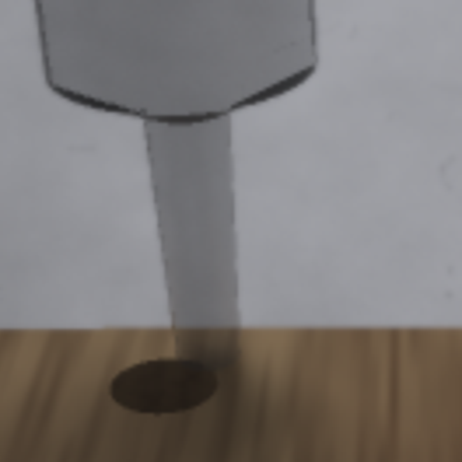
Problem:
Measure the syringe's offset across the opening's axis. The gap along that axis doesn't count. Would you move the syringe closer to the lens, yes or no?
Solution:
Yes

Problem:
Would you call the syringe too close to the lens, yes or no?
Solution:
No

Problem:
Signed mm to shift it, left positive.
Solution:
3.5 mm

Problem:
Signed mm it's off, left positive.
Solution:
-3.5 mm

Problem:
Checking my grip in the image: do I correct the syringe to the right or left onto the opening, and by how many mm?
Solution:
Left, 3.5 mm
